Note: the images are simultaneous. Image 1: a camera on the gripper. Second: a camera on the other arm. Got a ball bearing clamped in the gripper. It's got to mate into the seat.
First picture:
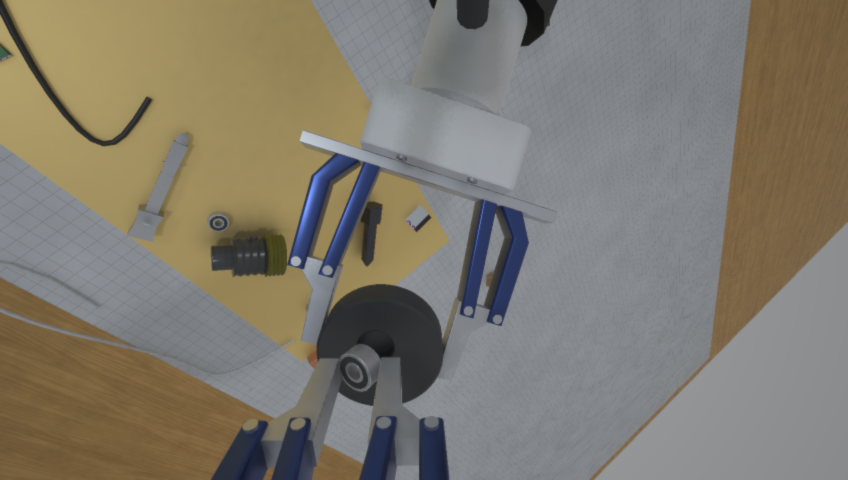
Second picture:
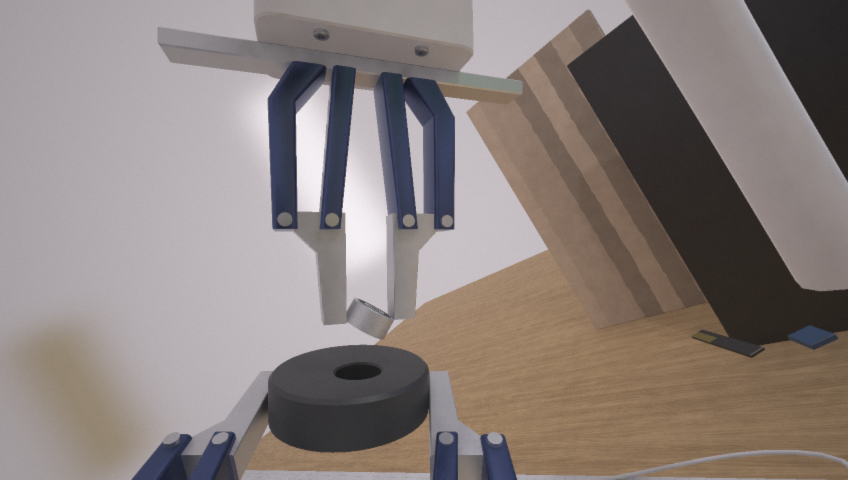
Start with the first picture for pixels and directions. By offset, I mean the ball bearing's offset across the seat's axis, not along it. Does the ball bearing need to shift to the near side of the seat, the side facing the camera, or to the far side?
far
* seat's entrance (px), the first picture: [375, 347]
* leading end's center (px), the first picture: [366, 362]
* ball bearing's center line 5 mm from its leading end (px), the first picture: [358, 368]
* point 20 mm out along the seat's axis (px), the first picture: [369, 375]
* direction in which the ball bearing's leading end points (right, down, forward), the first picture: [0.50, -0.25, 0.83]
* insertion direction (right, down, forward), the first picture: [0.00, -0.31, 0.95]
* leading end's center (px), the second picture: [363, 327]
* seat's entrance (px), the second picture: [358, 370]
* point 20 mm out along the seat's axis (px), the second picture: [358, 317]
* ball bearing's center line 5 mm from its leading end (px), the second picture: [370, 315]
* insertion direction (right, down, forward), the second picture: [0.00, 1.00, 0.02]
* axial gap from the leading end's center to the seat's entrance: 1.70 cm
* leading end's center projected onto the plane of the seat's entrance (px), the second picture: [363, 374]
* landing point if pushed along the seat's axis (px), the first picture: [371, 339]
